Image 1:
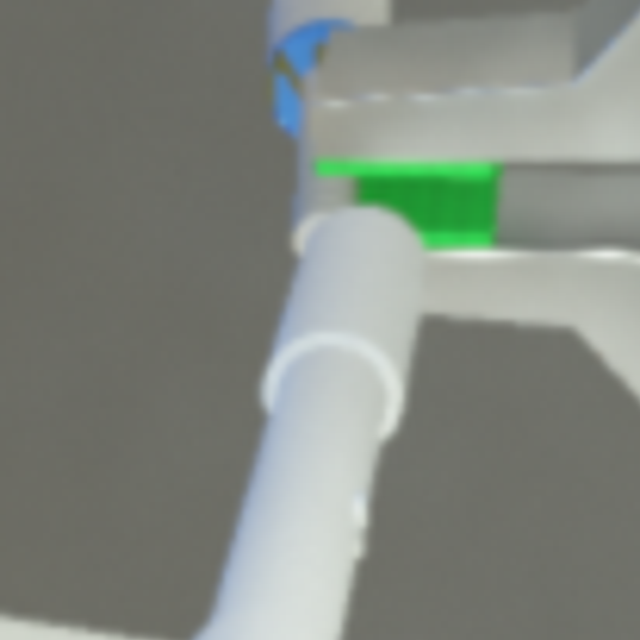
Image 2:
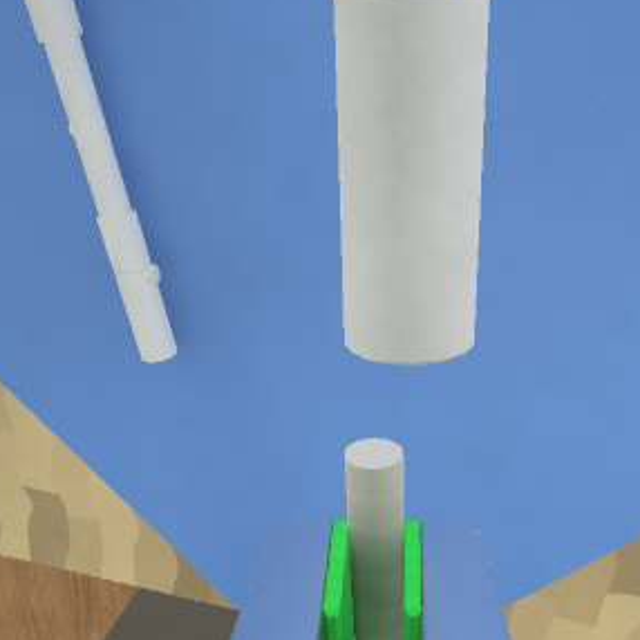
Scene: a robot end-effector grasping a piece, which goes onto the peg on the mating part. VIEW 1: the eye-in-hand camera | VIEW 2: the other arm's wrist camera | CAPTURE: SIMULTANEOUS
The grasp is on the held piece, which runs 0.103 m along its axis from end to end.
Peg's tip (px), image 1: (325, 241)
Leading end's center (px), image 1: (364, 263)
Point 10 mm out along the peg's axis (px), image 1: (324, 290)
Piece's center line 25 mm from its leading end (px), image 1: (331, 399)
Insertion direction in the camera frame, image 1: [0.06, -0.46, 0.88]
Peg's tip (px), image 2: (373, 453)
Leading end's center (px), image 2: (409, 343)
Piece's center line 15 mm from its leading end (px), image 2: (410, 139)
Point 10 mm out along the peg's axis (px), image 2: (370, 350)
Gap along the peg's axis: 12.2 mm
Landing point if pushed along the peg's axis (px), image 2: (409, 473)
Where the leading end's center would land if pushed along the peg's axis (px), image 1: (364, 205)
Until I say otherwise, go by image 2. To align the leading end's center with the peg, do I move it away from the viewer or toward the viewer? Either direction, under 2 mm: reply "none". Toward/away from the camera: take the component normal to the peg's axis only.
Away
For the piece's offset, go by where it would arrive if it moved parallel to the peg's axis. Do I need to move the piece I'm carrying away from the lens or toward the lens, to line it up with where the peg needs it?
I need to move it away from the lens.
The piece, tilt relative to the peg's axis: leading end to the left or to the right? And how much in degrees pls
Left, 0.8°
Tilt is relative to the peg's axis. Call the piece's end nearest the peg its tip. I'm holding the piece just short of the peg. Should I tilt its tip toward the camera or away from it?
Away from the camera.
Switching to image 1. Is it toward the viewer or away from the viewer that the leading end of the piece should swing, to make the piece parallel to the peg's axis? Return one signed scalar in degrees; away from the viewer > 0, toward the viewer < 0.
-0.5
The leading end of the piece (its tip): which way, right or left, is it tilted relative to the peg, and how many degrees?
Right, 6.0°
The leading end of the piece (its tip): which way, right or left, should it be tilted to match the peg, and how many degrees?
Left, 6.0°
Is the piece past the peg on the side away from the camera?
No
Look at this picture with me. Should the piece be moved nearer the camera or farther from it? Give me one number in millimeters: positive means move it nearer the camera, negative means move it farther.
-3.5 mm
